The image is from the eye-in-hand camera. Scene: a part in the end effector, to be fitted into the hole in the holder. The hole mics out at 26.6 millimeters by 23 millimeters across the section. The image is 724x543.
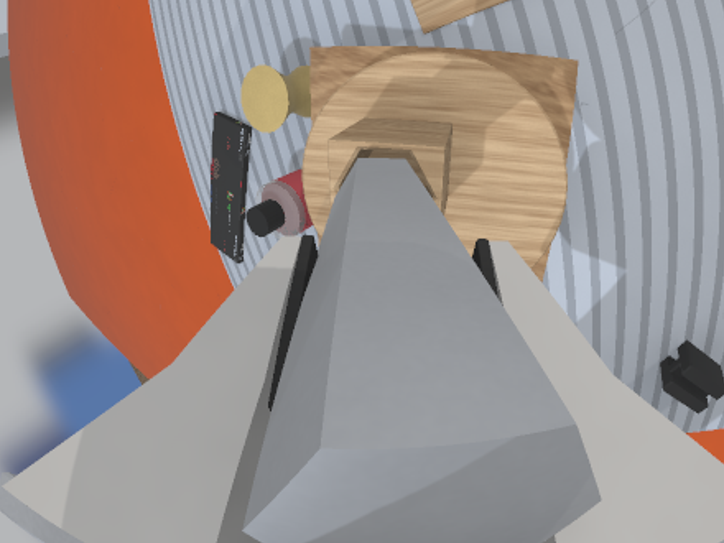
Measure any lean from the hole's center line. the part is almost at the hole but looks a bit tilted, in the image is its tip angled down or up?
its tip is angled down.
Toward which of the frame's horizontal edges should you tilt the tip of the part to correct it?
Toward the top edge
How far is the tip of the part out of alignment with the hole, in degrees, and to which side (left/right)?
15.7 degrees, left
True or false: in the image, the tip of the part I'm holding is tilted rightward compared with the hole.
False
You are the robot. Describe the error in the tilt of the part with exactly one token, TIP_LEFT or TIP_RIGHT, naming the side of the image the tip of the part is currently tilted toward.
TIP_LEFT
